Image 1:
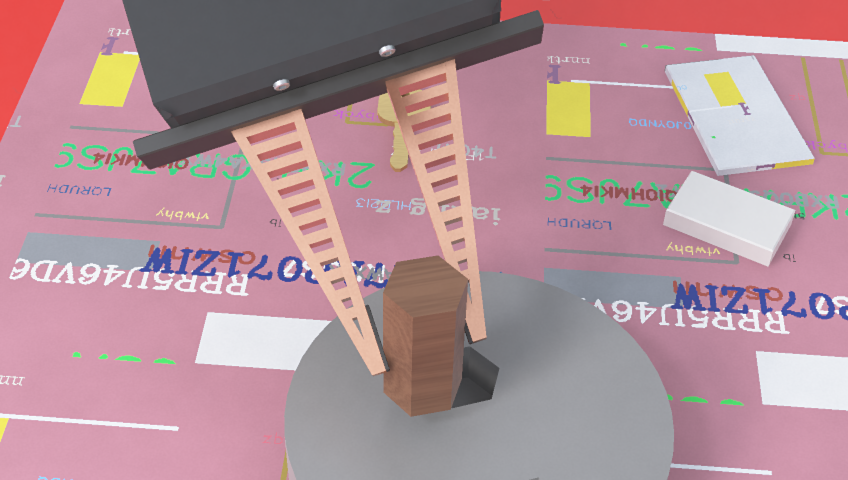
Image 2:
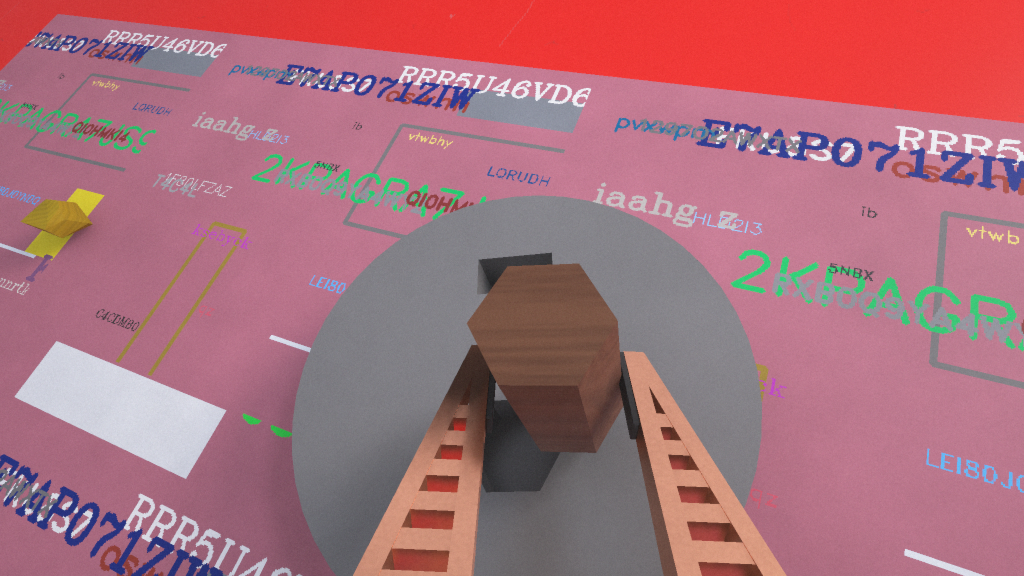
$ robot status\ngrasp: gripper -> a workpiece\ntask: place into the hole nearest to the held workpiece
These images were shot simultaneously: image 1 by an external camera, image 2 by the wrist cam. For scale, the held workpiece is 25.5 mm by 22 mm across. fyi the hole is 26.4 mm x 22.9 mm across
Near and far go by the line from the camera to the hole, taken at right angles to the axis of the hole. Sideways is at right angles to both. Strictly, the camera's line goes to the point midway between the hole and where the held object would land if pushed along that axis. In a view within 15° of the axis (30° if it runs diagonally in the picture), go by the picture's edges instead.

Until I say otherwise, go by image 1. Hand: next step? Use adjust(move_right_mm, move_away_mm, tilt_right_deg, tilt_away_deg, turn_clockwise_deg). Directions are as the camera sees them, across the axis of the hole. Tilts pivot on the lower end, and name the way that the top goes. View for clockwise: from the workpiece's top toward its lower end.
adjust(12.3, 11.2, 0, 0, -3)
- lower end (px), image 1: (422,385)
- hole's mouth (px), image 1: (461,376)
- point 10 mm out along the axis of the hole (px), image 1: (462,357)
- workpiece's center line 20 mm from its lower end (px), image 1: (424,345)
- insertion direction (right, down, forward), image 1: [-0.02, 0.69, 0.72]
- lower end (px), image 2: (569,405)
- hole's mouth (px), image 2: (513,443)
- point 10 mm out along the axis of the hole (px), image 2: (505,433)
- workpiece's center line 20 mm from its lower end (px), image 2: (559,377)
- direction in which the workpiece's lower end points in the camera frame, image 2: [0.19, 0.47, 0.86]
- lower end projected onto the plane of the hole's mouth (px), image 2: (572,415)
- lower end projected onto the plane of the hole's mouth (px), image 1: (422,402)
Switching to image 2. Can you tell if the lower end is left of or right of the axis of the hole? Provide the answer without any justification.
right
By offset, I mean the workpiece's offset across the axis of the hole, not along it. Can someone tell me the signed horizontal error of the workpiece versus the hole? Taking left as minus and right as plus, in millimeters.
+16.5 mm
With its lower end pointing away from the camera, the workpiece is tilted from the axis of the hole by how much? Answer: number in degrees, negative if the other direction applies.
0
